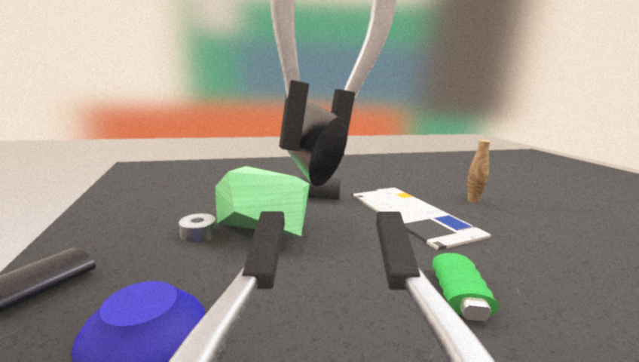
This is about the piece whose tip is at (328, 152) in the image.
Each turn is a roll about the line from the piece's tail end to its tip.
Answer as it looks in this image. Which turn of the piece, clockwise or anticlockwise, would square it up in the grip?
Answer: anticlockwise
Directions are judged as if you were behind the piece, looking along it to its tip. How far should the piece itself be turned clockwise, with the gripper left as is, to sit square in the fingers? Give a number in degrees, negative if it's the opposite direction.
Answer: +11
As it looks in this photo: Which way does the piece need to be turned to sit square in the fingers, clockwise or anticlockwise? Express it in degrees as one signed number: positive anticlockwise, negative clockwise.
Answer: +11
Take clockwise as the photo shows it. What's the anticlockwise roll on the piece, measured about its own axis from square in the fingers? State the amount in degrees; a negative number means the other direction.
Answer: -11
